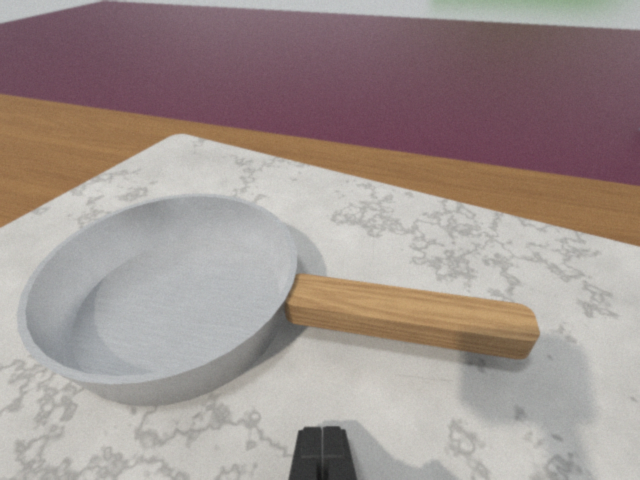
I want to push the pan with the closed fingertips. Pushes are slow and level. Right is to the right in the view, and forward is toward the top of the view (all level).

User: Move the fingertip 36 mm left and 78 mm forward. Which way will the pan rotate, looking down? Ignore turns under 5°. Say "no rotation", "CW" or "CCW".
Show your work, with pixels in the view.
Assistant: The push goes from (322, 451) to (256, 302).
In the view, it goes mostly up.
The center of mass is at (194, 295). Projected to the push's height, it's at (195, 299).
The push's line passes right of the center of mass.
Pushing up, right of the center of mass, turns it counterclockwise.
Answer: CCW

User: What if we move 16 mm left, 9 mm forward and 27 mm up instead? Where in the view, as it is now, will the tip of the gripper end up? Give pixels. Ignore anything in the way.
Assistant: (277, 396)

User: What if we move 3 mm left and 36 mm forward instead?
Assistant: (315, 369)
